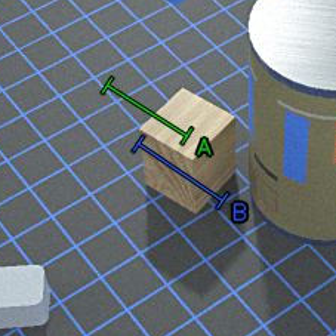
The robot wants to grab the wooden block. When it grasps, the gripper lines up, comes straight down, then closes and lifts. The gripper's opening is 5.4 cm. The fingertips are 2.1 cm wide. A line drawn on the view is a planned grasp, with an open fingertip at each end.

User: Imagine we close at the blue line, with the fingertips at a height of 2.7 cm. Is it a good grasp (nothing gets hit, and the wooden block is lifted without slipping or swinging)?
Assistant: Yes.
